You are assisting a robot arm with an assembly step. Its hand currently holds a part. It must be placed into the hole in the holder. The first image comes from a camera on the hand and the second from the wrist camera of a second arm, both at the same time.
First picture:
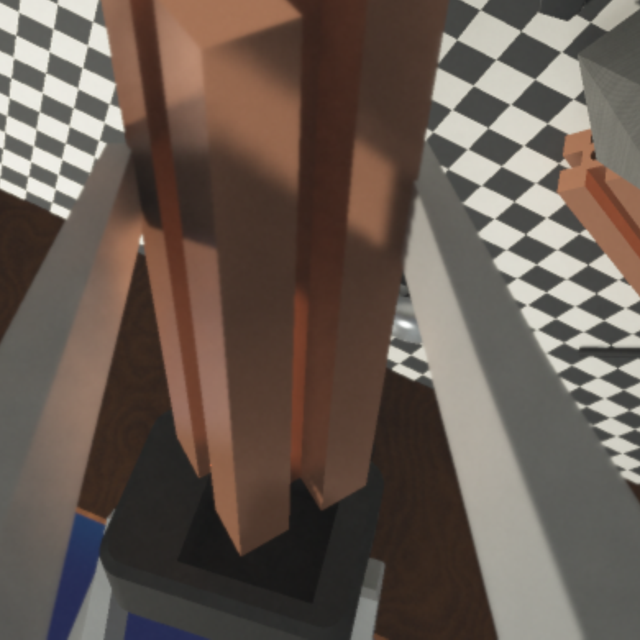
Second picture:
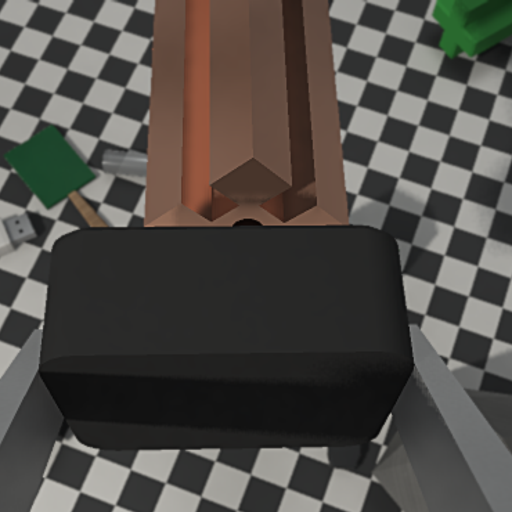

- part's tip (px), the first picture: (269, 460)
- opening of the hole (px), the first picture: (265, 515)
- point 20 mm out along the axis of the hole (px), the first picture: (263, 474)
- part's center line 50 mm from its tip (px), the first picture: (267, 327)
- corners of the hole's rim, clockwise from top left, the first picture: (223, 437), (347, 472), (312, 604), (176, 561)
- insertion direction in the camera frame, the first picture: [0.00, 0.70, 0.72]
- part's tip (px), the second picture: (247, 228)
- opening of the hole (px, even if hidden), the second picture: (251, 287)
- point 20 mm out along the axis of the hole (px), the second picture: (248, 202)
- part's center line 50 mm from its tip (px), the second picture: (243, 52)
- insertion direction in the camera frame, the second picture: [0.03, 0.91, -0.42]
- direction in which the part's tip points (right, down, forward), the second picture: [0.02, 0.91, -0.41]
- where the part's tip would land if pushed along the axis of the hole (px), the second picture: (249, 300)
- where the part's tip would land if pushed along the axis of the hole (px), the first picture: (270, 495)
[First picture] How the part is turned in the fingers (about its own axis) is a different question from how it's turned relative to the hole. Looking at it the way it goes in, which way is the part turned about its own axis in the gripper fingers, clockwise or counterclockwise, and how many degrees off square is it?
29° counterclockwise
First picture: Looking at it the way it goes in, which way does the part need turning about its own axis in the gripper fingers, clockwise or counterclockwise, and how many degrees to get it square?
29° clockwise
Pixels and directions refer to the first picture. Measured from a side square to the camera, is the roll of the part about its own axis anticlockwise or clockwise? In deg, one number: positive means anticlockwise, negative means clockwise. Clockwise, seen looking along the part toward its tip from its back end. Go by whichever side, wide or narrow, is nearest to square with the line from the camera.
+29
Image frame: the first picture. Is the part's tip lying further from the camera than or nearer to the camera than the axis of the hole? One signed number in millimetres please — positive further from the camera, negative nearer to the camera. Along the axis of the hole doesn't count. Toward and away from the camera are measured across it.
+4.5
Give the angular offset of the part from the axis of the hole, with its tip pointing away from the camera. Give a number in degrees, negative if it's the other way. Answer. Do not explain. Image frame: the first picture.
+1
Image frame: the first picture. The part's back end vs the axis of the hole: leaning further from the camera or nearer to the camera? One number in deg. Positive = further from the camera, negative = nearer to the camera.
-1
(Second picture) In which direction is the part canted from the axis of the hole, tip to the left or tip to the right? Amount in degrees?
0 degrees
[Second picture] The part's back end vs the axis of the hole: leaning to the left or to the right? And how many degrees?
0 degrees
